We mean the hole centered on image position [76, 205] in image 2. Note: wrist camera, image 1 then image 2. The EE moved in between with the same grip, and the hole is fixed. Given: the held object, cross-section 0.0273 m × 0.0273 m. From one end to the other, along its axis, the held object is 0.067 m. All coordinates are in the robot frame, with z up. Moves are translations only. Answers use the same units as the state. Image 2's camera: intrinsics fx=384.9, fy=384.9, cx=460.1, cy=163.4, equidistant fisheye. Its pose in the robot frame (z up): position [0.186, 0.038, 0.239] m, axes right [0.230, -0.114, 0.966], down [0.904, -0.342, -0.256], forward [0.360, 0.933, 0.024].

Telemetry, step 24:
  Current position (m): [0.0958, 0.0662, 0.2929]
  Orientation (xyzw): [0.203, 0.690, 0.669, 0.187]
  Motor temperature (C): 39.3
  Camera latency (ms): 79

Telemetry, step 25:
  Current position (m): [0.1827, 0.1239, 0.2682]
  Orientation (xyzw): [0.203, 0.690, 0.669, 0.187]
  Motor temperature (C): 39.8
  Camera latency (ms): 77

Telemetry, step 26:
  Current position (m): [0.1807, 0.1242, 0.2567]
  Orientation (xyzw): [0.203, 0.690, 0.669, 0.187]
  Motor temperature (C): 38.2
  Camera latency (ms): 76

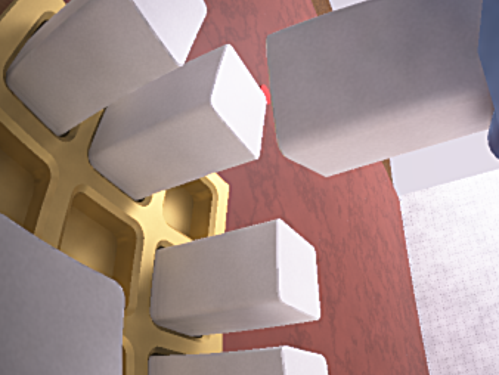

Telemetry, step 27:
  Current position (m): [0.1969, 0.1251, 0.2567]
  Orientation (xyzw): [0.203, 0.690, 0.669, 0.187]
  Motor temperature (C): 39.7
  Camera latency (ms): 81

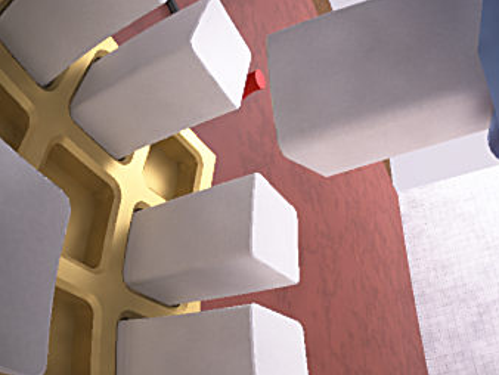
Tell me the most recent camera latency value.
81 ms
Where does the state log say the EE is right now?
[0.1969, 0.1251, 0.2567]
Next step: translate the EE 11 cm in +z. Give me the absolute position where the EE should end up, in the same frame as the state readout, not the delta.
[0.1969, 0.1251, 0.3667]
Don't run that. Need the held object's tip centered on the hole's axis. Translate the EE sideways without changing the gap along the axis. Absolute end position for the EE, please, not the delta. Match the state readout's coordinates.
[0.1981, 0.1173, 0.2567]
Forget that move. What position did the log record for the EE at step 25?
[0.1827, 0.1239, 0.2682]
